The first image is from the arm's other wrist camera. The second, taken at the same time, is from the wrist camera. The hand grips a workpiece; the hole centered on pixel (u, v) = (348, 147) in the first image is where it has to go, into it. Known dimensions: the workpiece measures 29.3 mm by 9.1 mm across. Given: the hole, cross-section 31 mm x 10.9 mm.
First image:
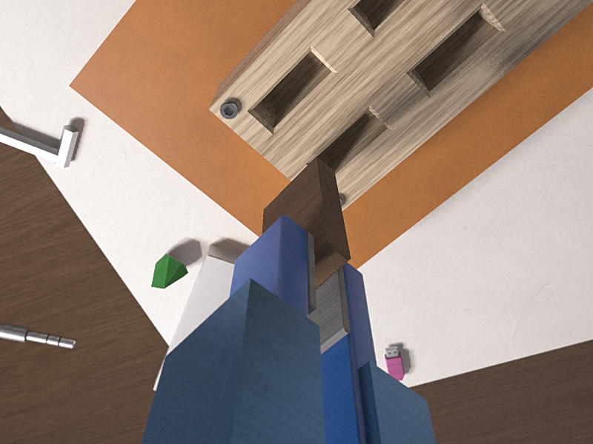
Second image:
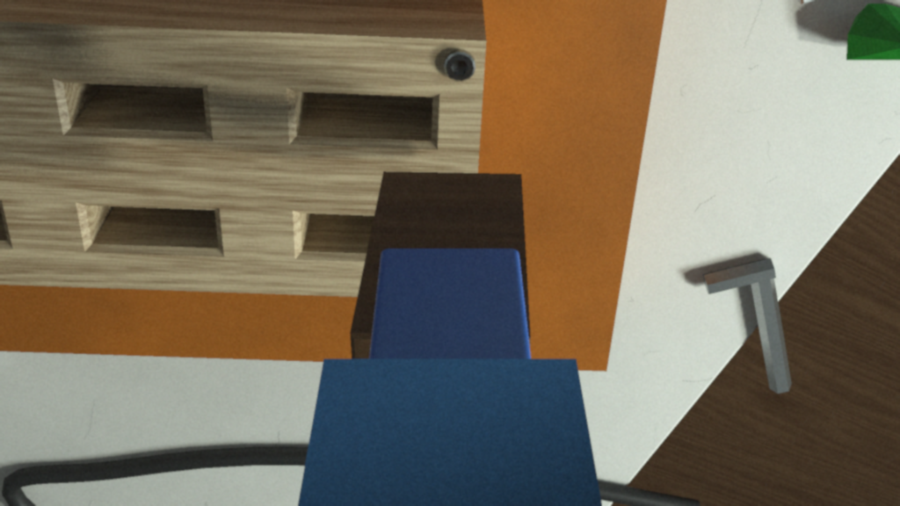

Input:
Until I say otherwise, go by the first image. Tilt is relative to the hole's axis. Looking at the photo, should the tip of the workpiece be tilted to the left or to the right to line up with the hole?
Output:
To the right.
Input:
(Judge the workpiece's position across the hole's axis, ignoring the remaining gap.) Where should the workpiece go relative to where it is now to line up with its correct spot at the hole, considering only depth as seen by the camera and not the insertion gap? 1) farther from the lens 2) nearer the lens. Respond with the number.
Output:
2
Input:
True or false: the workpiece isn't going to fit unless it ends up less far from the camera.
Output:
True
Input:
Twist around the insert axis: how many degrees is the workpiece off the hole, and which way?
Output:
2.4°, counterclockwise
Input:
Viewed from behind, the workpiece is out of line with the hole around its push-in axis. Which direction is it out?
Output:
Counterclockwise
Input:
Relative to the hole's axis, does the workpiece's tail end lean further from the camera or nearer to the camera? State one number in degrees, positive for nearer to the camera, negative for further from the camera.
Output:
1.4
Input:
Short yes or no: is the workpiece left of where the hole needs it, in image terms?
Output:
Yes
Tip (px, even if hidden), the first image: x=298, y=189
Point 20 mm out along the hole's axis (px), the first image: x=353, y=169
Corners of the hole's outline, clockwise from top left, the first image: x=310, y=163, x=369, y=110, x=388, y=129, x=329, y=180
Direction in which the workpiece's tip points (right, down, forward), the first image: [-0.03, -0.51, 0.86]
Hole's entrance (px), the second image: x=363, y=119
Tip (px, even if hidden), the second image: x=452, y=189
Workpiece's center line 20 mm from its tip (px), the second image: x=448, y=237
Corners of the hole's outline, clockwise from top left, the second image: x=293, y=94, x=432, y=99, x=431, y=143, x=295, y=138
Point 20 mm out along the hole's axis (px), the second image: x=356, y=158
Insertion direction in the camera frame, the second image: [0.00, -0.53, 0.85]
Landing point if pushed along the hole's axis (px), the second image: x=452, y=152
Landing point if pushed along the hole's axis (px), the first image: x=298, y=168
